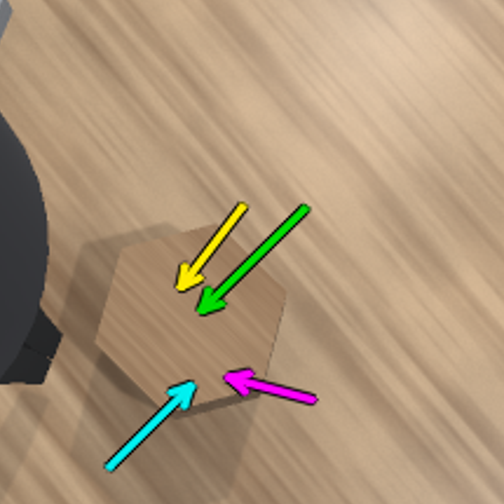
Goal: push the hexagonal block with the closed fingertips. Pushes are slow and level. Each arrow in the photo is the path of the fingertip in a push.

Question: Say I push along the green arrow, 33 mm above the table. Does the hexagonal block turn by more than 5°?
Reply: No.
